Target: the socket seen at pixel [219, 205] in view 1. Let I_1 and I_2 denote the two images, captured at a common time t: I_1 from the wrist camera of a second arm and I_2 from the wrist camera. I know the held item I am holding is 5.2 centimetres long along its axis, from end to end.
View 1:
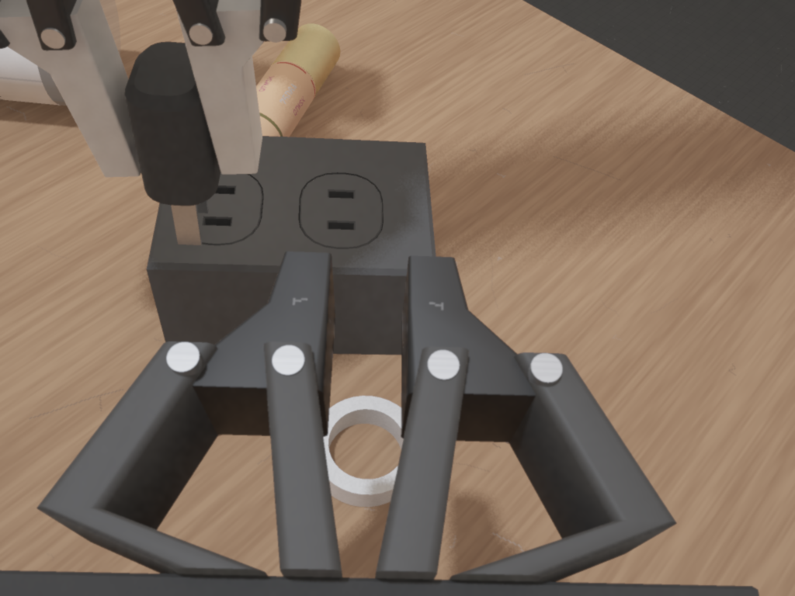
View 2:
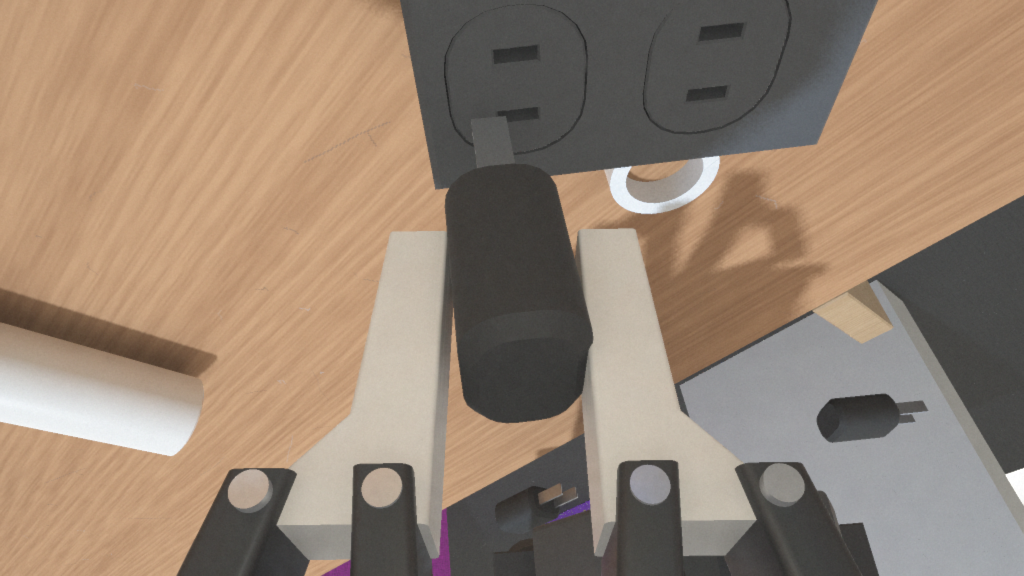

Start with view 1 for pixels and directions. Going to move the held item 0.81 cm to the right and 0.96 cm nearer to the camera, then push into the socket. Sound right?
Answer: No. That move goes the wrong way. Swing the held item's tail end 3° nearer to the camera, pivoting on its tip. Shift the held item 0.81 cm to the right and 0.96 cm further from the camera. Then slide it straight in.
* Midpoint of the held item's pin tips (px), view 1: (193, 227)
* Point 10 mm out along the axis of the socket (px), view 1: (216, 180)
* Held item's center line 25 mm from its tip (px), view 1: (183, 158)
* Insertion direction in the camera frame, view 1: [-0.09, 0.60, 0.79]
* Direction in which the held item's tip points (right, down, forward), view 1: [-0.09, 0.64, 0.76]
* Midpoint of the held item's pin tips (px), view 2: (489, 148)
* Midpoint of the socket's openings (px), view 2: (517, 87)
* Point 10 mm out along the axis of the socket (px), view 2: (524, 124)
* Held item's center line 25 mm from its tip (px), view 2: (505, 243)
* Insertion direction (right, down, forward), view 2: [-0.13, -0.79, 0.60]
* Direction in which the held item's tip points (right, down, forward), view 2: [-0.12, -0.76, 0.64]
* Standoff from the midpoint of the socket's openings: 0.23 cm
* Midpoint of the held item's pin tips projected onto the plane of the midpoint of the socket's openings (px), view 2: (488, 140)
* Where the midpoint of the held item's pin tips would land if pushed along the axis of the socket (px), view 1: (194, 232)
